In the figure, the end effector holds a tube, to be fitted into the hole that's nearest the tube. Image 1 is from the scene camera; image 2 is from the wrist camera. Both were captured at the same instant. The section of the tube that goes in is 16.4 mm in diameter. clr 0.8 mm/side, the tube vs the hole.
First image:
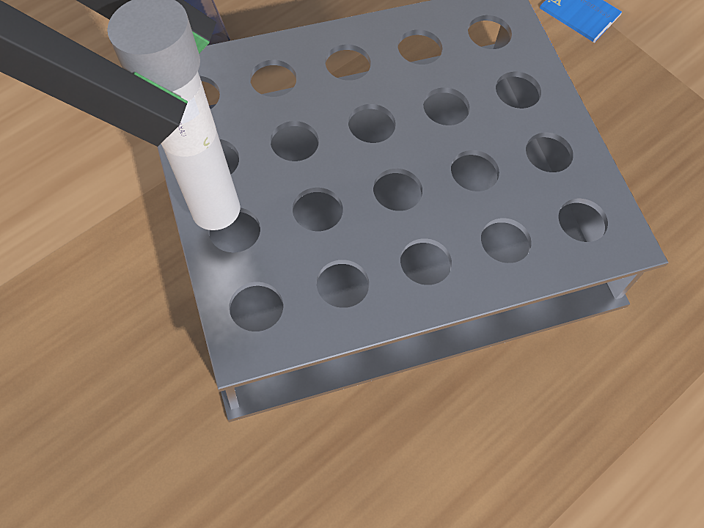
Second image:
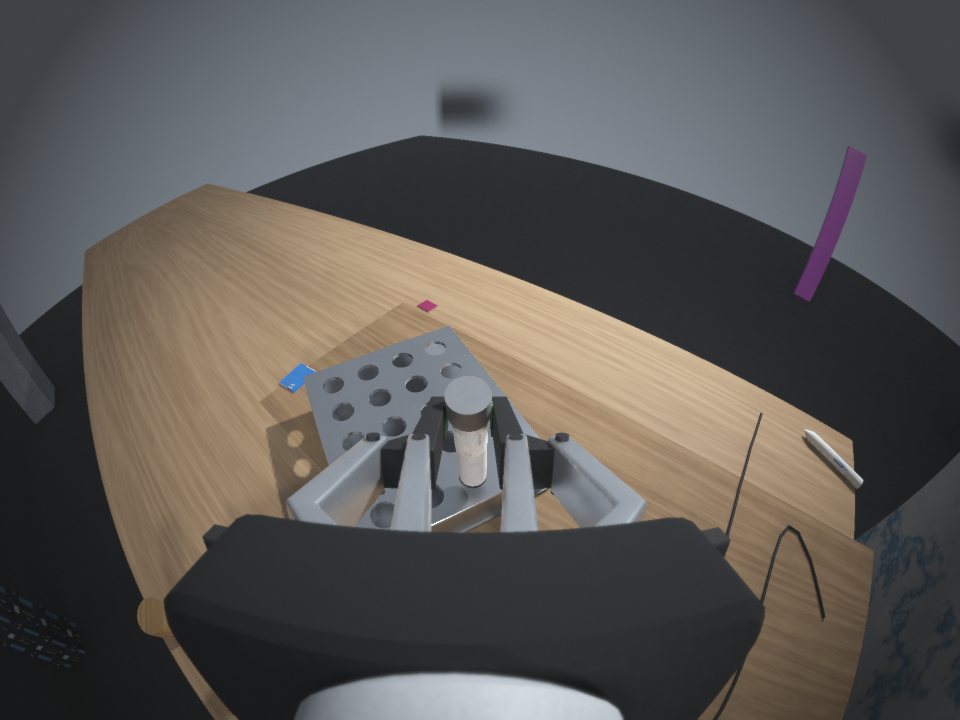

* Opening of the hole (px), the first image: (234, 229)
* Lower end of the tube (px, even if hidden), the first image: (216, 210)
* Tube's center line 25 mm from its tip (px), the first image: (200, 167)
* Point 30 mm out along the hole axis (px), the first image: (226, 184)
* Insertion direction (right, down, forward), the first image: [-0.05, 0.44, 0.90]
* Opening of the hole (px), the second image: (472, 475)
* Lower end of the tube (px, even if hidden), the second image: (473, 474)
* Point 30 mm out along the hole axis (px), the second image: (472, 450)
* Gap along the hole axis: 11 mm
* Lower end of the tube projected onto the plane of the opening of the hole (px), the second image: (473, 483)
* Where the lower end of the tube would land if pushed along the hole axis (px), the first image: (219, 227)
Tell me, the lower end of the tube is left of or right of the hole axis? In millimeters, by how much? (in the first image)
5 mm left
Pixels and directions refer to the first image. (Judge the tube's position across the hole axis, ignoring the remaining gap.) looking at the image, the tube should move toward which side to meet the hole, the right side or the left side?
the right side
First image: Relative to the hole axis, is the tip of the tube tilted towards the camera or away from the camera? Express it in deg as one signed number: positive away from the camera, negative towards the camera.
-4
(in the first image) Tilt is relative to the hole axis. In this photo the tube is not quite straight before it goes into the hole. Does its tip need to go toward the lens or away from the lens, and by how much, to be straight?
Away from the lens, 4°
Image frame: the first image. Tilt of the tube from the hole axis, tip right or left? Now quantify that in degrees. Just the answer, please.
5° right
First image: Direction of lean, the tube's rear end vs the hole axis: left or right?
Left
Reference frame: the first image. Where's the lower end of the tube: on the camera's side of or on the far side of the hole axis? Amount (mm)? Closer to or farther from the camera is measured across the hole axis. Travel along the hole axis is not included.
2 mm to the far side
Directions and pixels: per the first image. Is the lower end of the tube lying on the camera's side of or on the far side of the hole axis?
Far side
